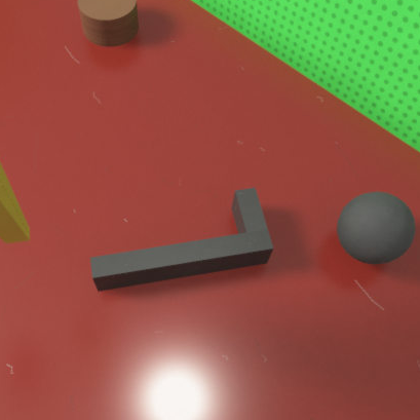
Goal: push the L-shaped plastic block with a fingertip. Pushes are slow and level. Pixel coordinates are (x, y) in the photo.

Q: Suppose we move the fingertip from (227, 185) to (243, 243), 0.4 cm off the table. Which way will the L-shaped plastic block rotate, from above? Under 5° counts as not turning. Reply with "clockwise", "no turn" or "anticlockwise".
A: clockwise
